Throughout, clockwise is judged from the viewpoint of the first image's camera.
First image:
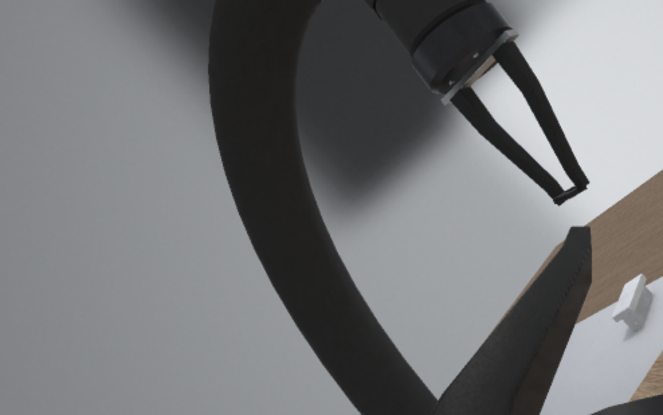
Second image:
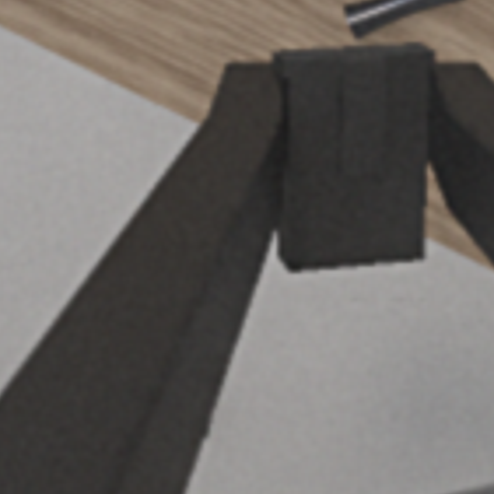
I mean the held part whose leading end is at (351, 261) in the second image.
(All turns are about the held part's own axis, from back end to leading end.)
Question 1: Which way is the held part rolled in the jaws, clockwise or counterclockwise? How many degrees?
clockwise, 14°
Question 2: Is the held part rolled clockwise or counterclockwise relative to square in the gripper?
clockwise
